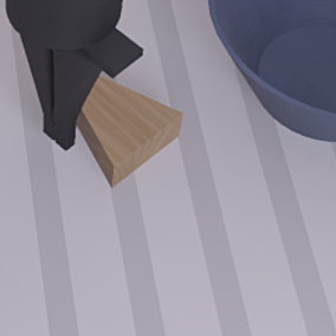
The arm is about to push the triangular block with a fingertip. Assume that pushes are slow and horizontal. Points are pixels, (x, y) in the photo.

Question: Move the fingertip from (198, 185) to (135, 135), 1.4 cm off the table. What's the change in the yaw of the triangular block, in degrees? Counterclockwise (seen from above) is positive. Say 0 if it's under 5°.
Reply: 0
